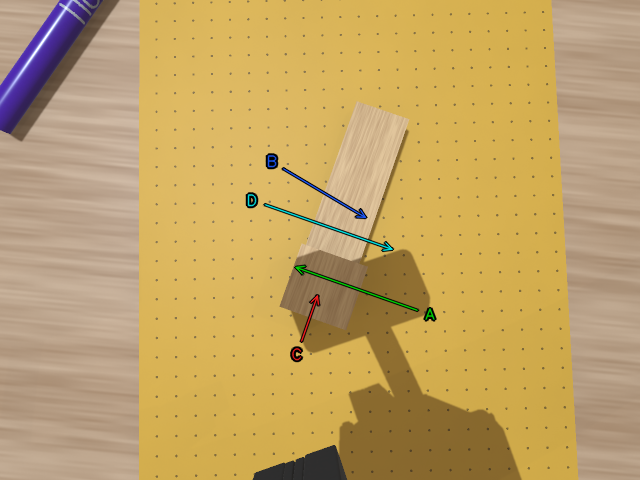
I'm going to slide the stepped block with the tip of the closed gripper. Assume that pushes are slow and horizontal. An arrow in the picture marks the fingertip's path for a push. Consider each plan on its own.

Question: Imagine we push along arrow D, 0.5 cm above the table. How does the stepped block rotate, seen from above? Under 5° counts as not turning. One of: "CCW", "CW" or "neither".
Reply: CW

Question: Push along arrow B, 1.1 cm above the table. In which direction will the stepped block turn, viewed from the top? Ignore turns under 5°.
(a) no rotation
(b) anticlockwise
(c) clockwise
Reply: c
